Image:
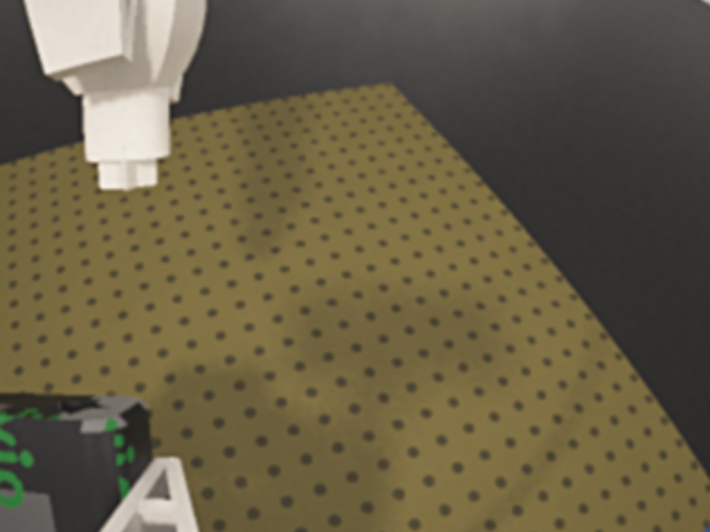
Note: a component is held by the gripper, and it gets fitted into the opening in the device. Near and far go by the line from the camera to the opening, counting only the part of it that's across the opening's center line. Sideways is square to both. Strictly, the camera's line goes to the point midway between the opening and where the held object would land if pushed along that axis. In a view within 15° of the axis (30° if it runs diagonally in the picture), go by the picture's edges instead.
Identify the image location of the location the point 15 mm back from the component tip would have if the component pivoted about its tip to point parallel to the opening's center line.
(131, 114)
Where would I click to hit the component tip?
(129, 185)
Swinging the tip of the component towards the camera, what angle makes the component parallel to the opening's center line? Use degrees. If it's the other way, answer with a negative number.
19
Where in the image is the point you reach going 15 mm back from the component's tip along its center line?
(125, 111)
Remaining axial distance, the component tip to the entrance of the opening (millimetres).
40.2 mm
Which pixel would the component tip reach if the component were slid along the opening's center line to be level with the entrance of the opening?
(134, 381)
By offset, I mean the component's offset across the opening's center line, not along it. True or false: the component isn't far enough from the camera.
False
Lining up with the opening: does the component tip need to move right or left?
left
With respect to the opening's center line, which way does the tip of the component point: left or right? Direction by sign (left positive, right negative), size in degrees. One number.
-6
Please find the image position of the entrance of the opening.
(76, 405)
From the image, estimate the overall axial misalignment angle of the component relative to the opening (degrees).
20
